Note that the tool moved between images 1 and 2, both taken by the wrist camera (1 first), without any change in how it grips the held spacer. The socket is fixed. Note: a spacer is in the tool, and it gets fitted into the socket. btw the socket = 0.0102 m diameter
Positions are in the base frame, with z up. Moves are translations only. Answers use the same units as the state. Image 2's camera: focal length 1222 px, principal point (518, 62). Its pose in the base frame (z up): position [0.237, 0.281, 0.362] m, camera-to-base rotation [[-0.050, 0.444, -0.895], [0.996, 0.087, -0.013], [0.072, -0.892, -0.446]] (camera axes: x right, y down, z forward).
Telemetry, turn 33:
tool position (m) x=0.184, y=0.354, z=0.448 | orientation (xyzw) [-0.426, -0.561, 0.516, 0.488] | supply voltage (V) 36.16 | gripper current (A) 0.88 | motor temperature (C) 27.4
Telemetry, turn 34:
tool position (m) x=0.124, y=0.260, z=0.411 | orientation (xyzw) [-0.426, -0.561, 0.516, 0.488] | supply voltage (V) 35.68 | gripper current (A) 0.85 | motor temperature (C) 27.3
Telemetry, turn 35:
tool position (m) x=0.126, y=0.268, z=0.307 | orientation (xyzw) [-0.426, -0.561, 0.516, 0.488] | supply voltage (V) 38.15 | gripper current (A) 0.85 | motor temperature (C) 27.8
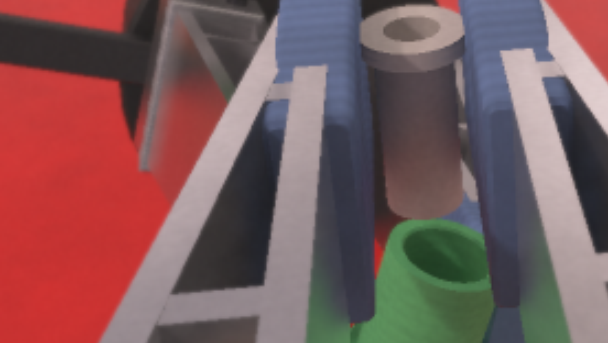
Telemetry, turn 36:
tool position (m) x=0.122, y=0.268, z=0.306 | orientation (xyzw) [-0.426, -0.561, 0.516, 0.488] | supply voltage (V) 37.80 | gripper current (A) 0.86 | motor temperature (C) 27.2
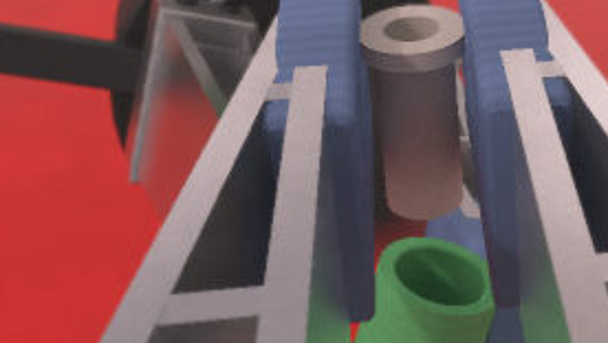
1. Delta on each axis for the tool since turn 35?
x=-0.004, y=0.000, z=-0.001
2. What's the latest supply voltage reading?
37.80 V
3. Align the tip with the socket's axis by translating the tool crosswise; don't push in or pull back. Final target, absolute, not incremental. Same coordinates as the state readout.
x=0.122, y=0.272, z=0.305
